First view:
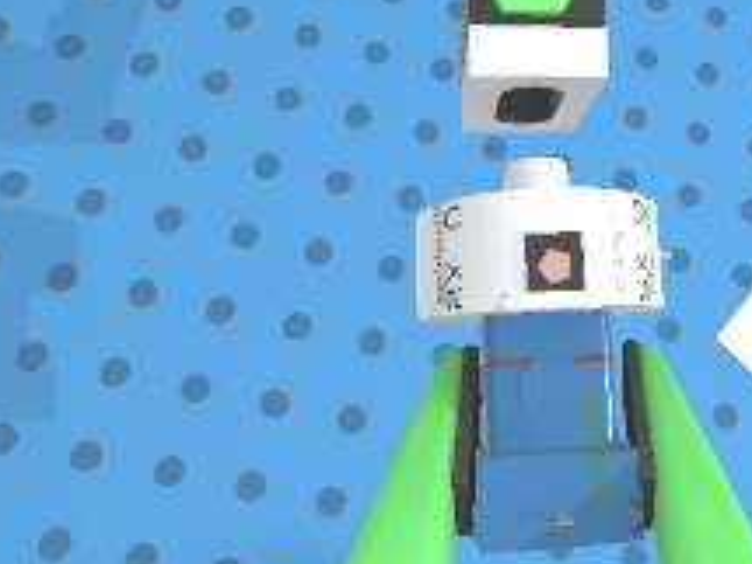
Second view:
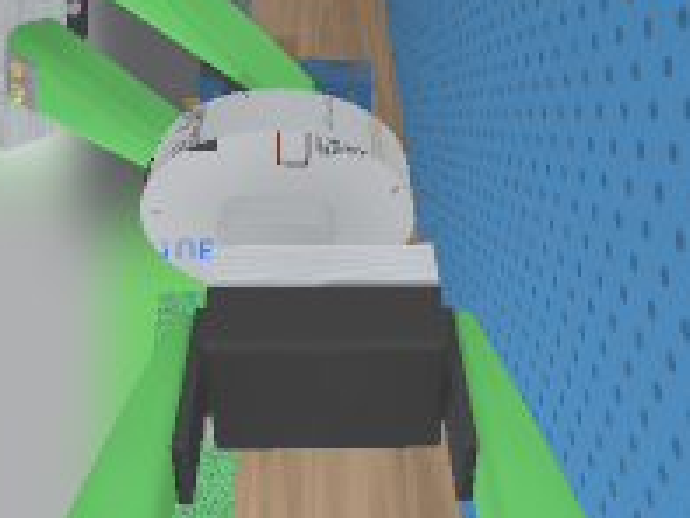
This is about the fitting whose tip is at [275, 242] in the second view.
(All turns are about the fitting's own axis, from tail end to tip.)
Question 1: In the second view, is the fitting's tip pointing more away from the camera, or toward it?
Toward

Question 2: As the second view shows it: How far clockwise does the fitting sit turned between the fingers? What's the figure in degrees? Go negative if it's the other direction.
-6

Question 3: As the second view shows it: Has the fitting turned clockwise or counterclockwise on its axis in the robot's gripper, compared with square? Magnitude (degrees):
6° counterclockwise
